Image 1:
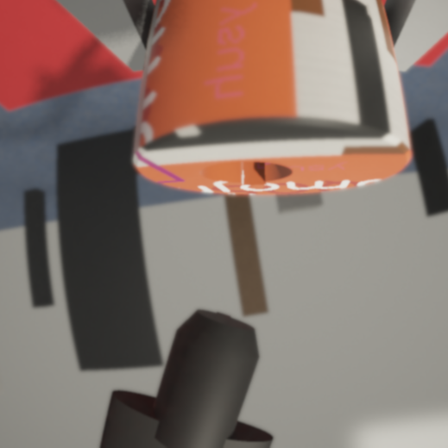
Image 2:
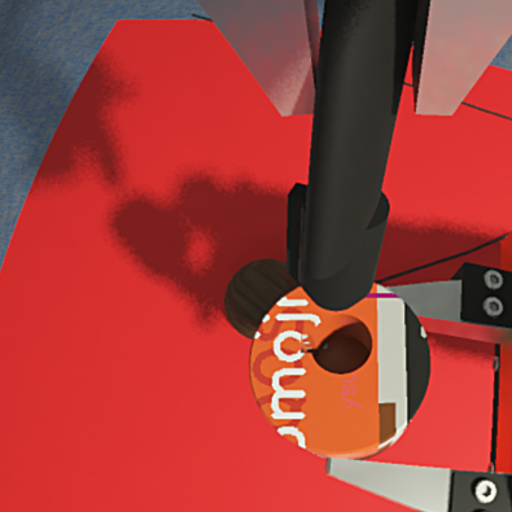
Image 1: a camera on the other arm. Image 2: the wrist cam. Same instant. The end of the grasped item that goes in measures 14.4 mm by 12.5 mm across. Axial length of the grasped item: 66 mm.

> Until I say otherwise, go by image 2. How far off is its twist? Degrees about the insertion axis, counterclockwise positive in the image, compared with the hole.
-16

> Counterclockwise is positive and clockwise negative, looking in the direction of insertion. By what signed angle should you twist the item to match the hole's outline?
+16°

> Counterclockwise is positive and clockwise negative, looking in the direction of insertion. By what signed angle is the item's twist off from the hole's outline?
-16°

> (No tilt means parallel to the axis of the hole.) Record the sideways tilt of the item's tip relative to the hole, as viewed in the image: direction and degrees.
Left, 11°

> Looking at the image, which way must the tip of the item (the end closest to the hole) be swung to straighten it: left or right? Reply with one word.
right

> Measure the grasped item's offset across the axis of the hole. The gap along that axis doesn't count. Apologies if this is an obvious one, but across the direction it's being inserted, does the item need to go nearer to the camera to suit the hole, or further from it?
nearer

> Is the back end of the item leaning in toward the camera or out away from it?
away

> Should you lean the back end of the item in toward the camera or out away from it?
toward

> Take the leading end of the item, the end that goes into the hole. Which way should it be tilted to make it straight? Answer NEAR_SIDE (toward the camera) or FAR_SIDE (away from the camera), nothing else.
FAR_SIDE
